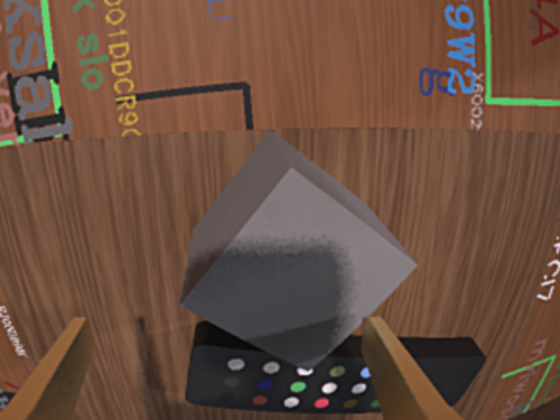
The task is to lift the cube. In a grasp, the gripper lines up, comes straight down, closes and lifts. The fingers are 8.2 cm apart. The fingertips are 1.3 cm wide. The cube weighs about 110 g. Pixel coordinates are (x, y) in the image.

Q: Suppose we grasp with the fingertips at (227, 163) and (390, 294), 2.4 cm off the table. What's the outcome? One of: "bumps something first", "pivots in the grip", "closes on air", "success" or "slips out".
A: success
